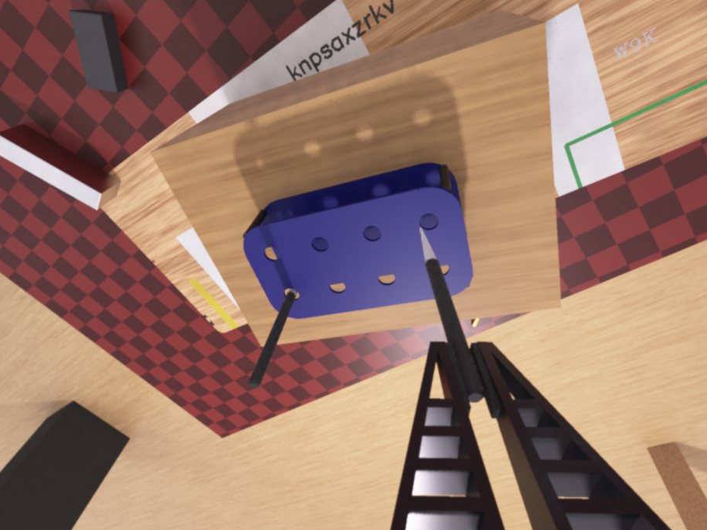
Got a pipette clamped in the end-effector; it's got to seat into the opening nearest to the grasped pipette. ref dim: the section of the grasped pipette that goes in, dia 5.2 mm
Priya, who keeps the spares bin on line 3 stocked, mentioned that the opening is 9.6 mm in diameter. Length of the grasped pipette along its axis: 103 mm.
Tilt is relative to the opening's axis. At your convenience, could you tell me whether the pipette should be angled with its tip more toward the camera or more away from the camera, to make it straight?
Toward
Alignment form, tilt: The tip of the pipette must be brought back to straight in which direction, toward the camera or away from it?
The tip must be brought back 2° toward the camera.
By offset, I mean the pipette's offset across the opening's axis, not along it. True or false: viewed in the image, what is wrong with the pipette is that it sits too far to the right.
False
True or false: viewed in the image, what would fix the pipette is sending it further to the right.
True
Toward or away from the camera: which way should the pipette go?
Away from the camera
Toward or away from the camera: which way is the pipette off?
Toward the camera
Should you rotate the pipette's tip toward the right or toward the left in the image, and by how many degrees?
Toward the right, 8°
